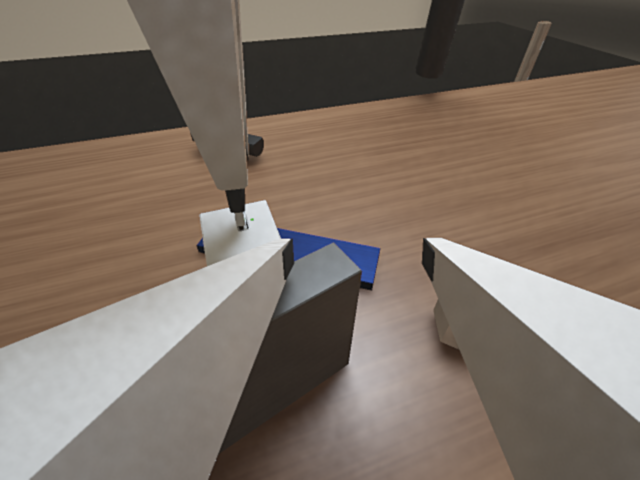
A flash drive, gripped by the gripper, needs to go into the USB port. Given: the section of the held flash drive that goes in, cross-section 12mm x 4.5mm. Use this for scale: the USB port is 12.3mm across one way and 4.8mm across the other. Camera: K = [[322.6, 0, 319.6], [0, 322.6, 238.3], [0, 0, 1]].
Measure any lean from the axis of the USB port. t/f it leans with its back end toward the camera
true
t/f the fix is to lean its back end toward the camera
false
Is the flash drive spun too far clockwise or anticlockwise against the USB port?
clockwise
